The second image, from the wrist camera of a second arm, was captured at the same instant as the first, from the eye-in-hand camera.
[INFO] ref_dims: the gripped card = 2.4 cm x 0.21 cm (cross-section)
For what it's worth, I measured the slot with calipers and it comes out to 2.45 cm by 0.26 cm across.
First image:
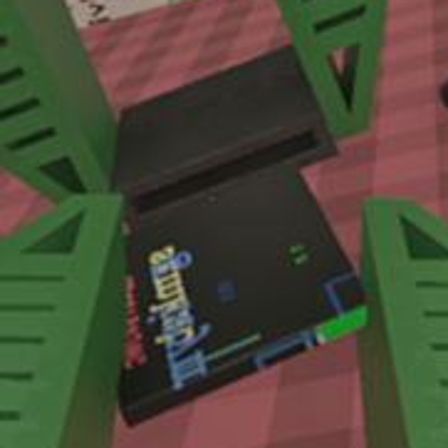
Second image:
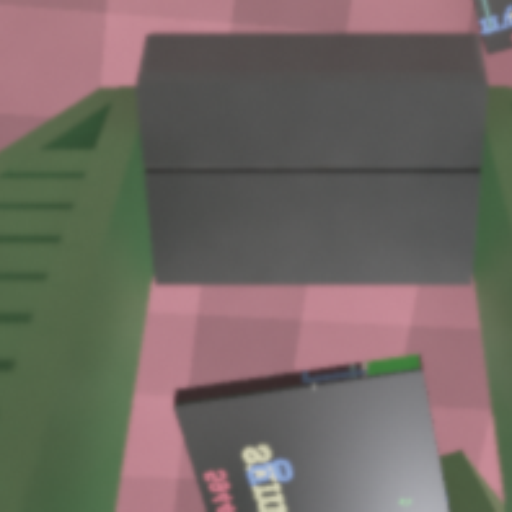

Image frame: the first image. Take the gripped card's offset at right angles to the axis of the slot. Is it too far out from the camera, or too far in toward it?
Too far in toward the camera, 2 mm.

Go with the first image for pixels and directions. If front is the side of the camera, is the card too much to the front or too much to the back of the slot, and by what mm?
Too much to the front, 2 mm.

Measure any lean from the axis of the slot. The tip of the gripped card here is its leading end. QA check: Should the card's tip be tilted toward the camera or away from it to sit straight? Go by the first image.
The tip should be tilted 6° toward the camera.

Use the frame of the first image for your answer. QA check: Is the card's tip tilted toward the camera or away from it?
The tip is tilted 6° away from the camera.

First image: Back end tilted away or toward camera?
toward

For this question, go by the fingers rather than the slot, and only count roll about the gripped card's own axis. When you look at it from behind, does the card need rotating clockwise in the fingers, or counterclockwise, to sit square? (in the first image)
clockwise

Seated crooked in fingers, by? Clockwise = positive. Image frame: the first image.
-21°

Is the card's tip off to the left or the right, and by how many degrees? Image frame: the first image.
The left, 8°

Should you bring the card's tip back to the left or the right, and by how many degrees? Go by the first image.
The right, 8°

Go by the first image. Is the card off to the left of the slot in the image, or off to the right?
It's off to the left.

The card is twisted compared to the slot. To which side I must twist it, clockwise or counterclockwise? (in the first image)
Counterclockwise

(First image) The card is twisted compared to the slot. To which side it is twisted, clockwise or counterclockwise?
Clockwise

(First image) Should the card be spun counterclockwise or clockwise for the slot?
Counterclockwise
